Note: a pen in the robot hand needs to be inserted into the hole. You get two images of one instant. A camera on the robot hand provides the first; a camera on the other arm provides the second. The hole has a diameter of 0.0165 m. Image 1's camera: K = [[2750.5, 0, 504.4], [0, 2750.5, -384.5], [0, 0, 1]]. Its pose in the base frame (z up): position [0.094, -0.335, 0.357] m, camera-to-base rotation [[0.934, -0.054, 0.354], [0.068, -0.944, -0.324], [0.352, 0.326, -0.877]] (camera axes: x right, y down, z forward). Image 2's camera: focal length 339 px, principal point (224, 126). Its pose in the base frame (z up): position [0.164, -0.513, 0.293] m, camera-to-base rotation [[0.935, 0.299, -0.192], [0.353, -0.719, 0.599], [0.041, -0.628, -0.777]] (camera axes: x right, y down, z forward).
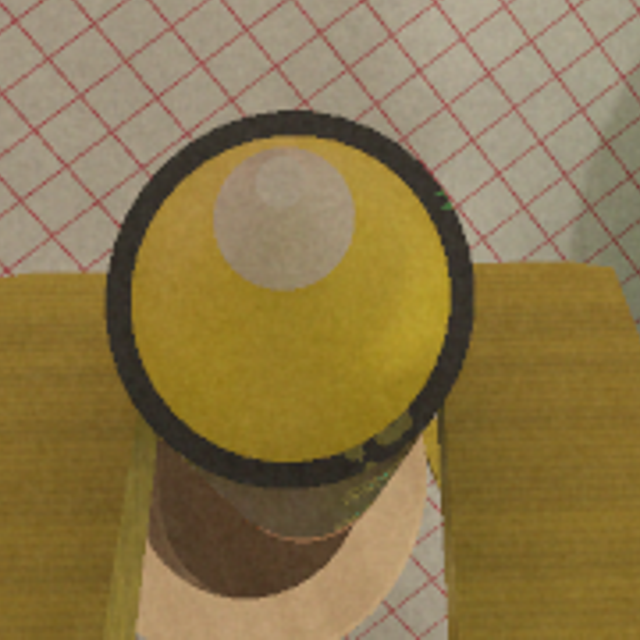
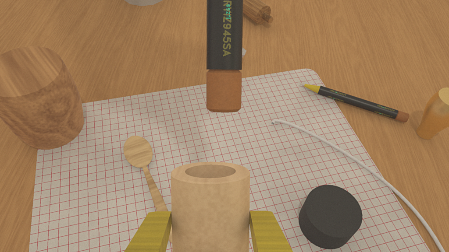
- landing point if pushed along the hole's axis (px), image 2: (223, 171)
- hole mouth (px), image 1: (248, 477)
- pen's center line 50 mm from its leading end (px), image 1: (300, 406)
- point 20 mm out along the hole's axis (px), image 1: (235, 462)
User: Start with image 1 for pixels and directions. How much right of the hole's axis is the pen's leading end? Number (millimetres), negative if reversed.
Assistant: 4
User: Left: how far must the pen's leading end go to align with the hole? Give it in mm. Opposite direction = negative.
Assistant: 4
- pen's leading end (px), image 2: (223, 110)
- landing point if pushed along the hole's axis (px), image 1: (310, 468)
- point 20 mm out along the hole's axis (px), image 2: (210, 109)
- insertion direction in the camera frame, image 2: [0.00, 0.99, 0.14]
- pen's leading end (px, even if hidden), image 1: (304, 453)
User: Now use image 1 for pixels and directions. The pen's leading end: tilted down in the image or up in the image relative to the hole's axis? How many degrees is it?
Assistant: up, 1°
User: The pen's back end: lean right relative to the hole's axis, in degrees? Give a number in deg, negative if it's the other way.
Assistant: 1
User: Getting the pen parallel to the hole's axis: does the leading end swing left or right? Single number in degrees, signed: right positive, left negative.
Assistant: 1
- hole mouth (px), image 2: (210, 170)
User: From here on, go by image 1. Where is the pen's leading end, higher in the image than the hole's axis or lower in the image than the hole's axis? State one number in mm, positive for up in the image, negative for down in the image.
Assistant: 1
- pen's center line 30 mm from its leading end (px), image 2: (224, 11)
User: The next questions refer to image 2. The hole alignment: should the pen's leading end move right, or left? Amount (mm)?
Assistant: left, 4 mm
